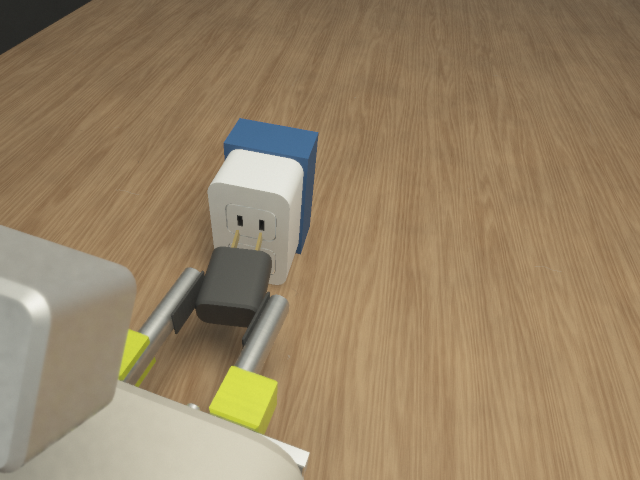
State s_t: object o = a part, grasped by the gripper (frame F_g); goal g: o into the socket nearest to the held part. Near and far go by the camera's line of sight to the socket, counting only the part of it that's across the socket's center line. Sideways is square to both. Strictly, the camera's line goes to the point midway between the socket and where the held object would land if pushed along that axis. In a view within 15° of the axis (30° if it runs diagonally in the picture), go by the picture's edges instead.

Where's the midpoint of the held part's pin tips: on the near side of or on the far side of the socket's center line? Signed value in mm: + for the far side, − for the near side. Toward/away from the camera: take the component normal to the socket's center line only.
1.0

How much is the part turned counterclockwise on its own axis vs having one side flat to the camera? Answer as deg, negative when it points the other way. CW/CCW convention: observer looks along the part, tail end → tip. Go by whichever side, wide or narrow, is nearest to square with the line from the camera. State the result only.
12

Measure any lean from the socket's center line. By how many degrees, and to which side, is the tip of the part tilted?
7° to the left

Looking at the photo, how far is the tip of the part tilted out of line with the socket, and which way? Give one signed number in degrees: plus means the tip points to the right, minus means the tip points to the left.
-7°

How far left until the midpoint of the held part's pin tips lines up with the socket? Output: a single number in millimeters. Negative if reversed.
2.0

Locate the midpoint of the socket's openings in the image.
(250, 223)

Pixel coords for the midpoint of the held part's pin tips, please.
(249, 234)

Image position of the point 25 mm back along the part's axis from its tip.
(240, 269)

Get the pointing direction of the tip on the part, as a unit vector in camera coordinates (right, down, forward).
[0.09, -0.71, 0.70]

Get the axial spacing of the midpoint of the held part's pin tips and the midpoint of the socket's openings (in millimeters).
7.5

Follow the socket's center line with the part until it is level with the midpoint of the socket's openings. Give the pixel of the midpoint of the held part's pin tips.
(253, 225)

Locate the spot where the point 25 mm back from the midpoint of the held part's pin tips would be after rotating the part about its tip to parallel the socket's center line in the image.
(234, 267)

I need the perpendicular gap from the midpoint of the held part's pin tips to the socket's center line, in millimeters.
2.2
